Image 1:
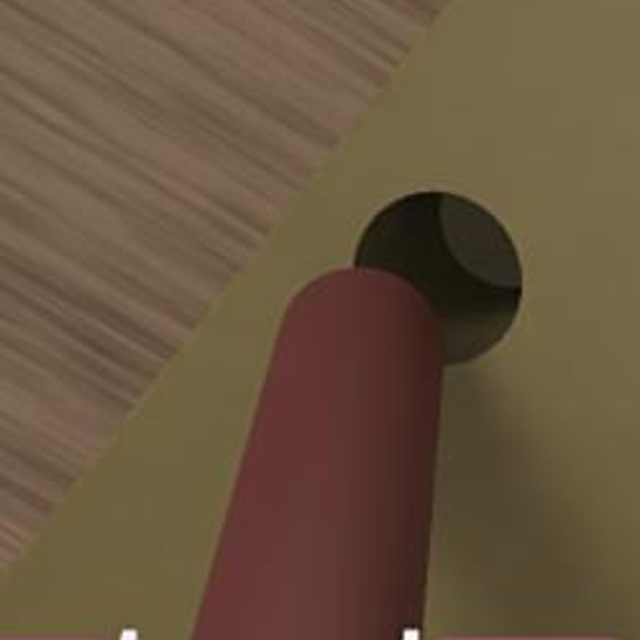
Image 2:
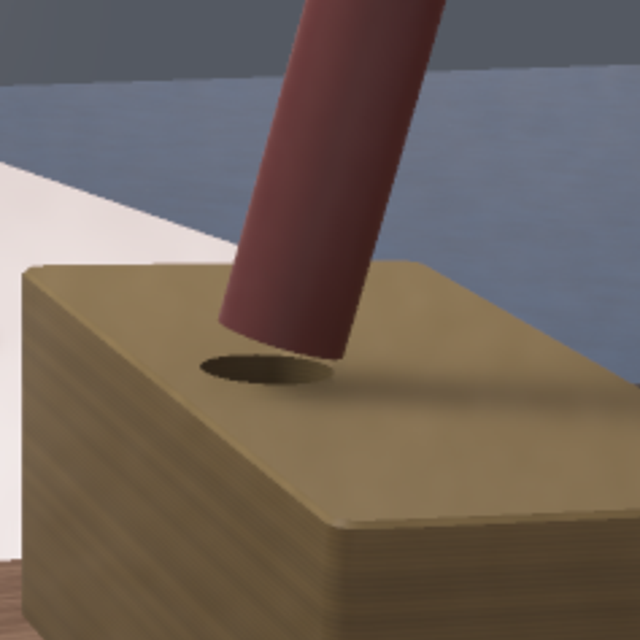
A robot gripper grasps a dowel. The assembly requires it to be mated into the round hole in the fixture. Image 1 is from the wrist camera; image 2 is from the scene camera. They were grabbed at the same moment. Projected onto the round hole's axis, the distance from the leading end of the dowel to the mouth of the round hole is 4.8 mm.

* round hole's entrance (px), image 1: [436, 280]
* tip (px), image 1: [361, 347]
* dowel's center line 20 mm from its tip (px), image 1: [341, 460]
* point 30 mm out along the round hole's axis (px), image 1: [341, 364]
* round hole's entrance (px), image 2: [267, 369]
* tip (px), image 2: [280, 338]
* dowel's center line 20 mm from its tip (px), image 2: [334, 146]
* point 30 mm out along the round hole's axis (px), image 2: [276, 75]
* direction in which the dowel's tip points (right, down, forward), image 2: [-0.30, 0.90, 0.31]
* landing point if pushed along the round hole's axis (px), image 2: [279, 384]
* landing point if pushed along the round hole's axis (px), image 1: [376, 335]
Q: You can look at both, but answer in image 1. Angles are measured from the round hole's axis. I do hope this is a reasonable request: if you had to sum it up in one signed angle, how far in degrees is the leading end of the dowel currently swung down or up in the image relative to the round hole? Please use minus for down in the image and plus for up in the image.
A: +10°
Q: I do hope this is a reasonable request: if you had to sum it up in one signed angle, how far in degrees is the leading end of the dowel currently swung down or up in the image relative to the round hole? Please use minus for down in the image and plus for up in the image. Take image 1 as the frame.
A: +10°
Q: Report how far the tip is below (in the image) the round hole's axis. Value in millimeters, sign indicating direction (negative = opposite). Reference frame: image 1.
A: 5
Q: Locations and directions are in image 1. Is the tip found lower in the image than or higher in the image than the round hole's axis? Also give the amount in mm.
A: lower, 5 mm
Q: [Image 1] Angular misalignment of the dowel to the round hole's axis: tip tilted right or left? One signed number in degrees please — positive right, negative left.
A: -10
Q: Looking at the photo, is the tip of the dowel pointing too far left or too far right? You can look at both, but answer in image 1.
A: It's pointing too far left.
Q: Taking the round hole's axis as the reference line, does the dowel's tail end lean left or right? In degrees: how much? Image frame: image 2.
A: right, 14°
